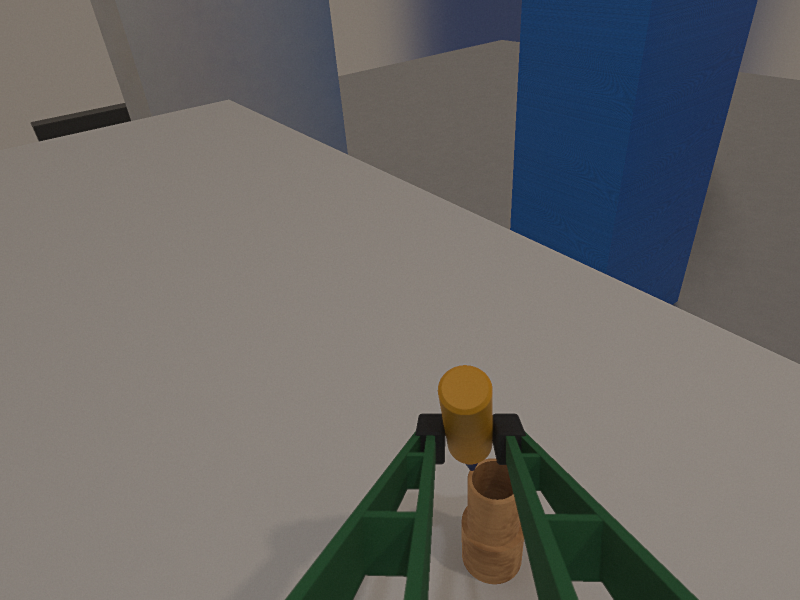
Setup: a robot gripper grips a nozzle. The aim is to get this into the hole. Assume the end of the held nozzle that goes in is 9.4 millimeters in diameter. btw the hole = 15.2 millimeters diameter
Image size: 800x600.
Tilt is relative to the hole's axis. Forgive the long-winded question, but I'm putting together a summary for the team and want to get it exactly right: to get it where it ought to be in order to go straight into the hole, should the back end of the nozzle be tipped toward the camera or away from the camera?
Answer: Away
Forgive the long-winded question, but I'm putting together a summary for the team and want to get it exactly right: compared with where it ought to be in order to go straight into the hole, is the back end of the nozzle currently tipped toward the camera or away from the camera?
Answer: Toward
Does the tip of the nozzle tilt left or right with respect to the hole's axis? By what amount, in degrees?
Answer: right, 1°
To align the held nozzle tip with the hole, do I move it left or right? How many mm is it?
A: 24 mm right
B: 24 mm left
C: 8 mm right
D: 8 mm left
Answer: C
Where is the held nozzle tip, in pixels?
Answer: (472, 468)
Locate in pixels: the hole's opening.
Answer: (495, 479)
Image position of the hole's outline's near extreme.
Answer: (495, 499)
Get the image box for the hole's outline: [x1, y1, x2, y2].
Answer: [472, 461, 518, 499]
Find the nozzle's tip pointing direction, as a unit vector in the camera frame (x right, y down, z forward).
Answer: [0.14, 0.57, 0.81]
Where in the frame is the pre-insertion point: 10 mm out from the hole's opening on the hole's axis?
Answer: (496, 459)
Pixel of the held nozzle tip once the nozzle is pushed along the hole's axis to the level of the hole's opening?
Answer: (471, 479)
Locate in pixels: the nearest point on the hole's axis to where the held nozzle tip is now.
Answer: (495, 468)
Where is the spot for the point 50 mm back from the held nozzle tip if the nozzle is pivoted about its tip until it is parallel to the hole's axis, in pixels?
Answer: (473, 349)
